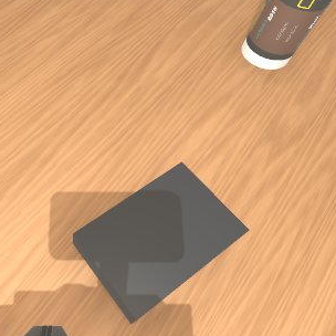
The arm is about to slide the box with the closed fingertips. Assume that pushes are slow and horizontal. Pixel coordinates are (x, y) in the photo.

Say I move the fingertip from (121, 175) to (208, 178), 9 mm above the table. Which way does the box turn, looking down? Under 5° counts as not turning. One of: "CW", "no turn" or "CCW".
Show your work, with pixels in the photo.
In the photo, it goes mostly right.
The center of mass is at (158, 237).
The push's line passes above the center of mass.
Pushing right, above the center of mass, turns it clockwise.
Answer: CW
